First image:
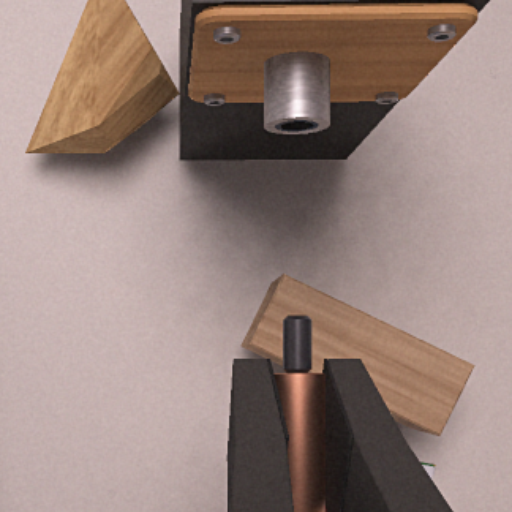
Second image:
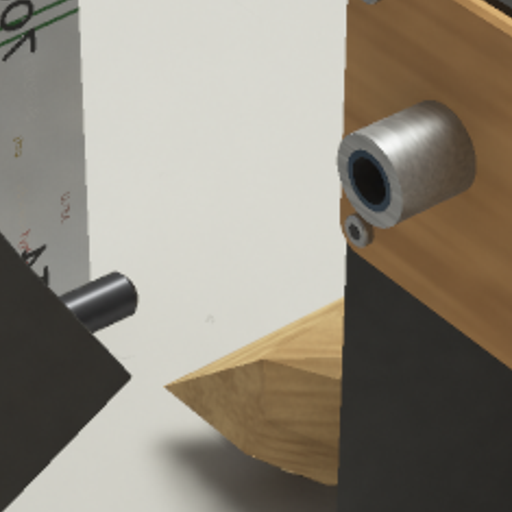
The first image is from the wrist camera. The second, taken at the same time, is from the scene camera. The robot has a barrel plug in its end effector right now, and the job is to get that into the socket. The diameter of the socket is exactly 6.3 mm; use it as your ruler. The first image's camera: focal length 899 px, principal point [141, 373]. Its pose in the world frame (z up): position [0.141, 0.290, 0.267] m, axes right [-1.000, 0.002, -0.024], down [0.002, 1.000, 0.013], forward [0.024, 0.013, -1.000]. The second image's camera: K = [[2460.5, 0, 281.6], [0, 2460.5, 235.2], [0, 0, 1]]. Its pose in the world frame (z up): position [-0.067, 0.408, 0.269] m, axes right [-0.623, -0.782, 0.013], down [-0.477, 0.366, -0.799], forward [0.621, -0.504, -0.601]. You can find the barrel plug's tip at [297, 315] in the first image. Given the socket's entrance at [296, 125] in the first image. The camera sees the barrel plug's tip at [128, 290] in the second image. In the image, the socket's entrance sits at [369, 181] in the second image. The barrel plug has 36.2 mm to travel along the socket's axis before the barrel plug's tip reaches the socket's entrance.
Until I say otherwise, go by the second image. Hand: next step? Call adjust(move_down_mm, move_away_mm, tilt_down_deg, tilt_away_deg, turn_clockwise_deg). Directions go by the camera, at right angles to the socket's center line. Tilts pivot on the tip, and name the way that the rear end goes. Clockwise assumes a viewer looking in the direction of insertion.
adjust(0.2, 0.3, 0, 0, 0)
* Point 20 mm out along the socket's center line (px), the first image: [296, 231]
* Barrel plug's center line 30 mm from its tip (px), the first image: [297, 472]
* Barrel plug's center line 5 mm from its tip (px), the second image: [92, 307]
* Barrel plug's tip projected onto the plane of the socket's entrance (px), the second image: [369, 178]
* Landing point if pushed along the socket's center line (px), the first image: [297, 125]

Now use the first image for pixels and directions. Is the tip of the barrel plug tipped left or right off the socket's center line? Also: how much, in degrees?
Right, 0.1°

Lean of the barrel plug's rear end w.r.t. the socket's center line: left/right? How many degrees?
Left, 0.1°
